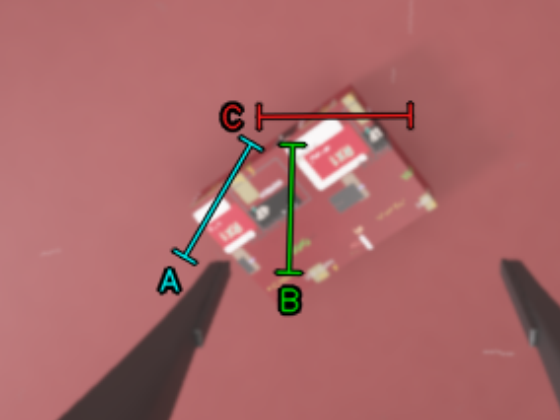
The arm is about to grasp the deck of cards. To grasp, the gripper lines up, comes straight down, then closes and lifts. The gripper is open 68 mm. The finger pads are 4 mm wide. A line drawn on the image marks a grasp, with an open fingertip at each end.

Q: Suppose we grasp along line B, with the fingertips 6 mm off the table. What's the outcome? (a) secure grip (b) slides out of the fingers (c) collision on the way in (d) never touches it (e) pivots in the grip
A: c
